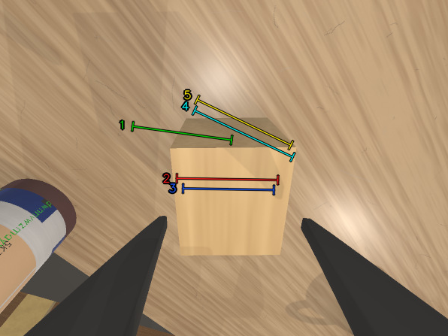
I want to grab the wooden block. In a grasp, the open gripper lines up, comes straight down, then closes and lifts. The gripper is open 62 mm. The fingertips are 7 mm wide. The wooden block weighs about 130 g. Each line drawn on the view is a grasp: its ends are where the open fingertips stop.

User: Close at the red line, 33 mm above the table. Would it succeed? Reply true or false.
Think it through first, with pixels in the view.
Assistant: Open fingertips: [176, 178] and [277, 180]
Way in: clear.
The fingers overlap it by 29 mm from their tips.
Width at the pads: 55 mm
Once gripped, the pads press on it head-on.
Weight: about 130 g
Center of mass: [228, 179], 3 mm horizontally from the middle of where it's gripped
The pads can hold that.
Answer: true
